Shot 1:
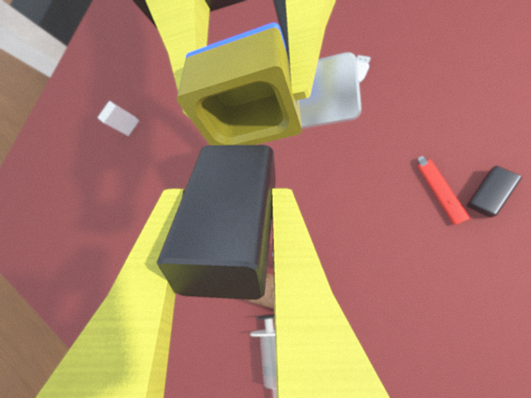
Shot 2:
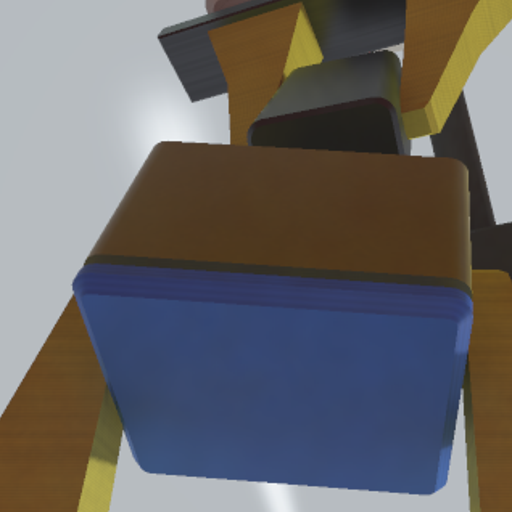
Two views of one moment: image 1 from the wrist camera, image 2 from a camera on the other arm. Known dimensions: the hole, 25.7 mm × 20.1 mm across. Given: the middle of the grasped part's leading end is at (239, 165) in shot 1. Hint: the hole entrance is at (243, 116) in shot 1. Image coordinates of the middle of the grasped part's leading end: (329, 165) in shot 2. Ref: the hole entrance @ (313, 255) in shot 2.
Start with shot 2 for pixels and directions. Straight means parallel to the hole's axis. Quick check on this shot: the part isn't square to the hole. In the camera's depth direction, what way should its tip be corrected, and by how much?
Away from the camera, 14°

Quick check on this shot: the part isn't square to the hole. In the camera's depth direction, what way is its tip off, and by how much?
Toward the camera, 14°

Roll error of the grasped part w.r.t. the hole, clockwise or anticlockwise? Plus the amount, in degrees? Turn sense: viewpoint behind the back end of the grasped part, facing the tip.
Clockwise, 14°

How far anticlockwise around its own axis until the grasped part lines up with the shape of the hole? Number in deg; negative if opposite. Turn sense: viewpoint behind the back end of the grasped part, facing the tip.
14

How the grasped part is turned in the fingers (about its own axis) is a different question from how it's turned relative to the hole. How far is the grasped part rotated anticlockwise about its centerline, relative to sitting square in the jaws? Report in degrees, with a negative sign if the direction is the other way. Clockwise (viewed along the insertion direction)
5
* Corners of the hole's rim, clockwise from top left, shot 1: (195, 104), (269, 82), (286, 127), (222, 143)
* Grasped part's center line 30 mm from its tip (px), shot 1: (220, 246)
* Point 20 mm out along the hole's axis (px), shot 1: (241, 162)
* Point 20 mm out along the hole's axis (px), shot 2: (332, 169)
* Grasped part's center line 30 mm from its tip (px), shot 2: (346, 113)
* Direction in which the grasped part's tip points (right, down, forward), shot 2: [-0.04, 0.48, -0.87]
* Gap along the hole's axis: 21 mm
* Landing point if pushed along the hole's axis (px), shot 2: (307, 254)
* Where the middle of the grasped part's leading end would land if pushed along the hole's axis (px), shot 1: (241, 117)
